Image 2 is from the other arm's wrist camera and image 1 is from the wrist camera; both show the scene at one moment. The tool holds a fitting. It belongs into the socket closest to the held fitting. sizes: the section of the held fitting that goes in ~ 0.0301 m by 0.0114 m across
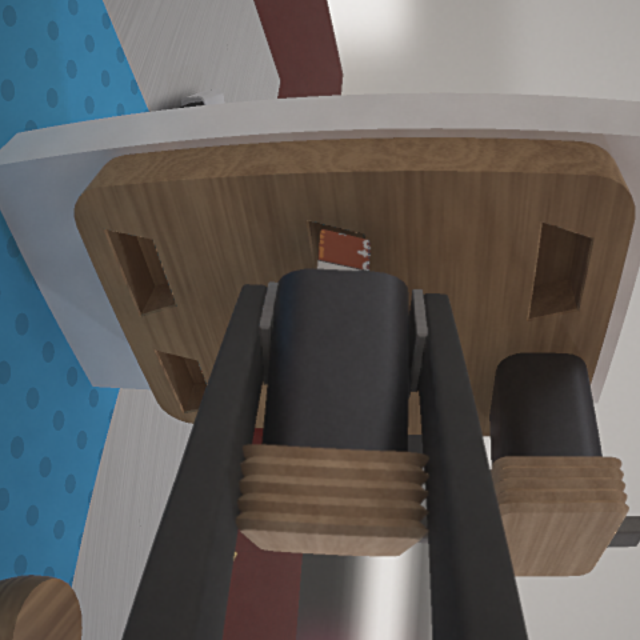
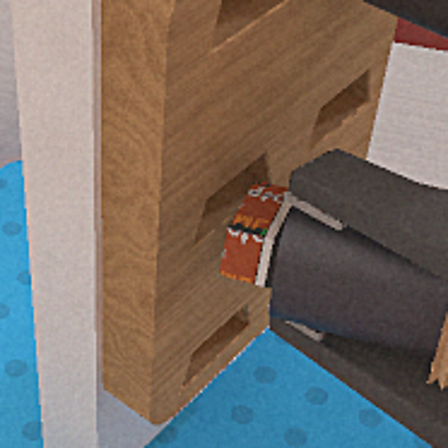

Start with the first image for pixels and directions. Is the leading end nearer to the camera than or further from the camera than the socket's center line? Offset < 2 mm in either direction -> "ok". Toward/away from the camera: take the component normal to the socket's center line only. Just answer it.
nearer

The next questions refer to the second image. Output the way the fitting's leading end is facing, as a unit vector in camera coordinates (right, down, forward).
[-0.94, -0.25, 0.25]

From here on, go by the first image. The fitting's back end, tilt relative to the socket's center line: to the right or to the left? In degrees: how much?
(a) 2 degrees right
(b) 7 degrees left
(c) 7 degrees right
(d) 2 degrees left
c

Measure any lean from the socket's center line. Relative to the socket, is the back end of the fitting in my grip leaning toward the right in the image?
Yes

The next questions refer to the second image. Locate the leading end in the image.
[239, 222]

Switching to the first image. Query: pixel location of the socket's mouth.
[341, 272]

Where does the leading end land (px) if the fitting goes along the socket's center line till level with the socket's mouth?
[348, 243]

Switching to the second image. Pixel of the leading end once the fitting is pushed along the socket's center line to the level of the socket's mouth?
[213, 206]

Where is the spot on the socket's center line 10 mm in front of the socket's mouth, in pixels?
[266, 214]

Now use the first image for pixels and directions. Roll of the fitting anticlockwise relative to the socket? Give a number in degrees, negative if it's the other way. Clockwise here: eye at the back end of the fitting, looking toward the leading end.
-8

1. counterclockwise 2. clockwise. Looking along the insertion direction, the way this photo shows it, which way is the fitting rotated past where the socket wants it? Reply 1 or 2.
2

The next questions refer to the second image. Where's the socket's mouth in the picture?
[235, 195]

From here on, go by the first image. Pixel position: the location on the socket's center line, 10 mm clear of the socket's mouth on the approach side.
[336, 297]

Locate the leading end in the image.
[344, 263]

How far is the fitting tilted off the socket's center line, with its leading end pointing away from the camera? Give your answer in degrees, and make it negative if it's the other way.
-18

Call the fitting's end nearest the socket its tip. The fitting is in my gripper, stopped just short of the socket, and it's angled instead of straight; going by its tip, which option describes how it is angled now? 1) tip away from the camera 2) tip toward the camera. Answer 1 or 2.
2

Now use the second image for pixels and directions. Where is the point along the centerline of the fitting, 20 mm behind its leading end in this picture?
[318, 242]

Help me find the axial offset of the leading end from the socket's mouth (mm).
8

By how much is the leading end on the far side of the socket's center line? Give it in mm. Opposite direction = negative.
-8

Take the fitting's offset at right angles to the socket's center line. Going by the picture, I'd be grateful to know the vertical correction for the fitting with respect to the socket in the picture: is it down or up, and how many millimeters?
Up, 5 mm
